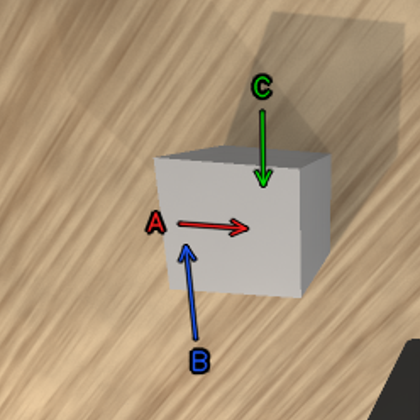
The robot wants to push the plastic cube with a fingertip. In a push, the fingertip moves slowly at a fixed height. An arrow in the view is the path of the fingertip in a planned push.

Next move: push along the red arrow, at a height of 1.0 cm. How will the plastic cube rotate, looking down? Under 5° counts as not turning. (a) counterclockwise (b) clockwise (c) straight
a

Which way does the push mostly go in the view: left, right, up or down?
right

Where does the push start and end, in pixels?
From (179, 223) to (245, 228)
